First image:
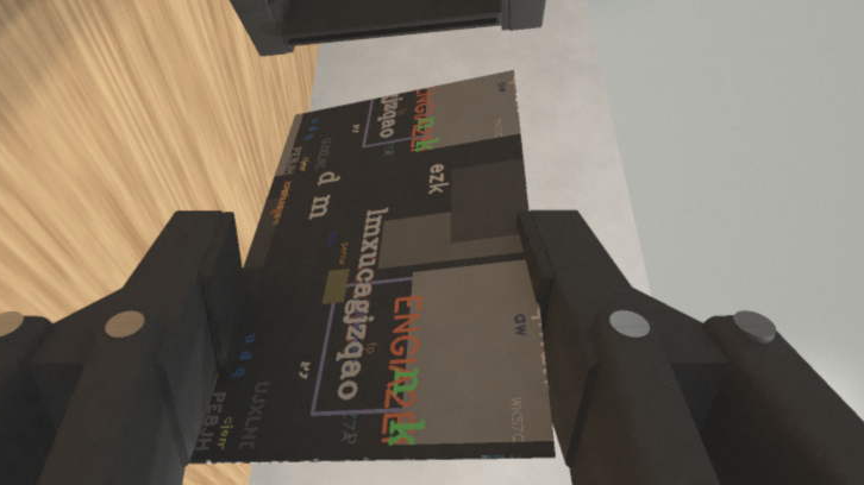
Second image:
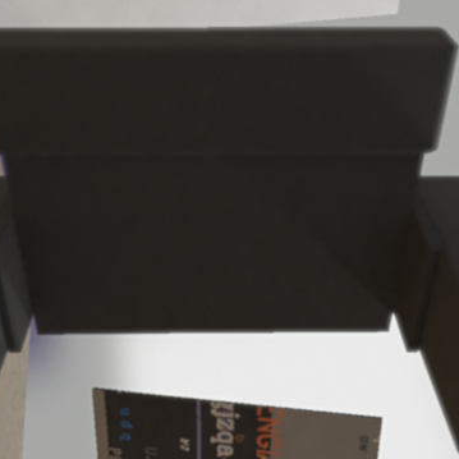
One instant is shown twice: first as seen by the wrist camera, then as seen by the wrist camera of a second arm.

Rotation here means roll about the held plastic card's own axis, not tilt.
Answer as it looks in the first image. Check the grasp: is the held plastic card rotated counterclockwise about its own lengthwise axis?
Yes
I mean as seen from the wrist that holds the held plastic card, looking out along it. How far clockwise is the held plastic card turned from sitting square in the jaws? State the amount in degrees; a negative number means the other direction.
-18
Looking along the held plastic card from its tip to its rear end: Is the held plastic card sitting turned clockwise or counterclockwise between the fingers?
Clockwise
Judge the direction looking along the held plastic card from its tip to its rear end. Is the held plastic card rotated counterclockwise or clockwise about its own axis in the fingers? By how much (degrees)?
Clockwise, 18 degrees
